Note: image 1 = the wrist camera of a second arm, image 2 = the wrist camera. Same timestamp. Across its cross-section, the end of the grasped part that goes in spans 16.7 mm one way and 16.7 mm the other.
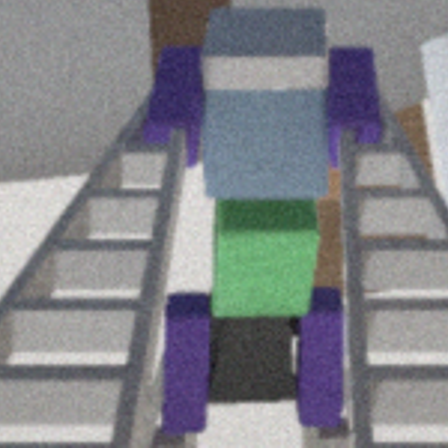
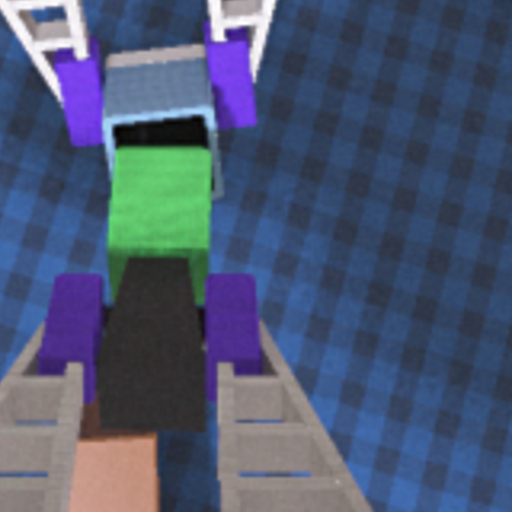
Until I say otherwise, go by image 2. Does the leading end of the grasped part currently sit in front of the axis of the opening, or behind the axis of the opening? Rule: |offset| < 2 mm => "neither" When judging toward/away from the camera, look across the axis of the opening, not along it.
neither

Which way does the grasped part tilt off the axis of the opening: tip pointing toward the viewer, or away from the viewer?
toward

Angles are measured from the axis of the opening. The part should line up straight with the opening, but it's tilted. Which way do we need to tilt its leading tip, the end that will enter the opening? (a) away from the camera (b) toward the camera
a

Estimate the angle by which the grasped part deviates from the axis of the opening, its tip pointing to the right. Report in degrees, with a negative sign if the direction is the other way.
+4

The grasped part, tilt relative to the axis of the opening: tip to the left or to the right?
right

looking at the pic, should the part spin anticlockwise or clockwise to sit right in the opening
anticlockwise

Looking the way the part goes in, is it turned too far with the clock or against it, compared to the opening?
With it
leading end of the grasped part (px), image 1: (267, 191)
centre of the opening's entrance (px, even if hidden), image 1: (267, 164)
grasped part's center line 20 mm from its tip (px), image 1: (258, 270)
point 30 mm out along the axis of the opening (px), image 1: (268, 326)
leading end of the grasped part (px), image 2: (164, 175)
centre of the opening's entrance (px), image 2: (163, 159)
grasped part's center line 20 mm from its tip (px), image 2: (159, 273)
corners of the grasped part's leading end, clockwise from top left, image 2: (118, 147), (208, 148), (208, 202), (122, 200)
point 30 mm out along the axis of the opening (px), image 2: (167, 264)
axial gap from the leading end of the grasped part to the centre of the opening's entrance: 4.9 mm
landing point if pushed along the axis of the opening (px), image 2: (163, 160)
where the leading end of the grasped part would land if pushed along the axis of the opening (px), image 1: (267, 164)
